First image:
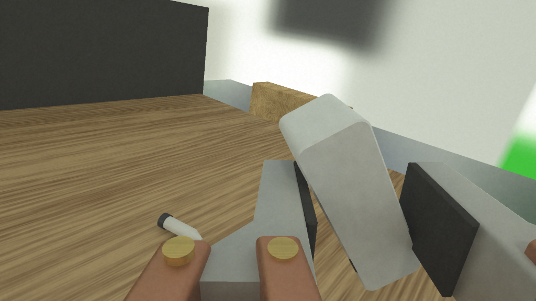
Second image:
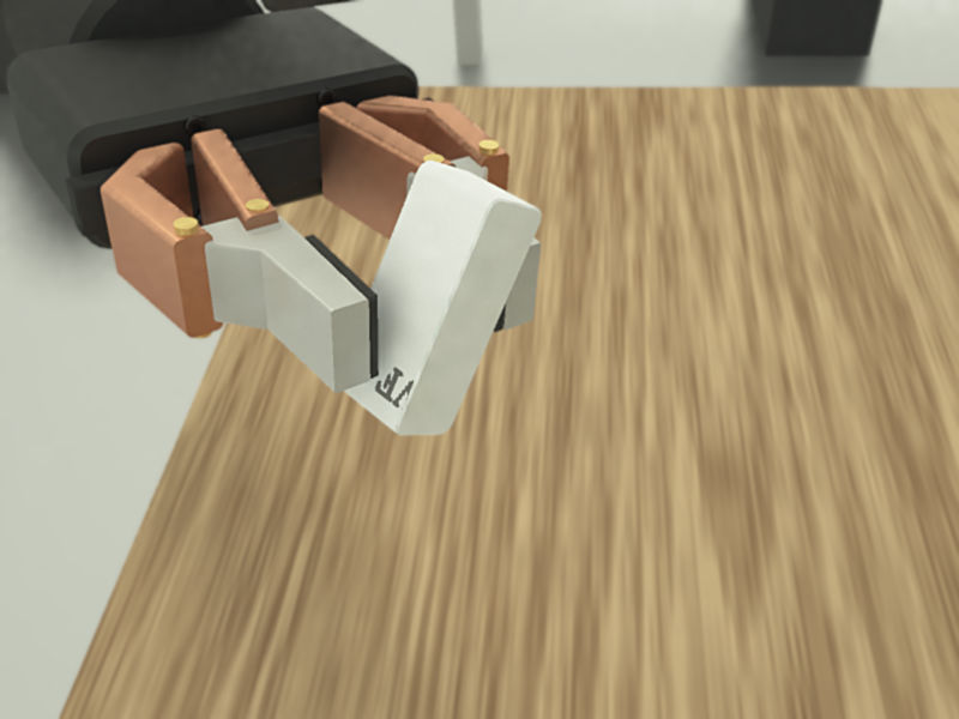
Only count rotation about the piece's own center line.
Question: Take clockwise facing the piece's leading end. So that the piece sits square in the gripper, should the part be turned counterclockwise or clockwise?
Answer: Counterclockwise
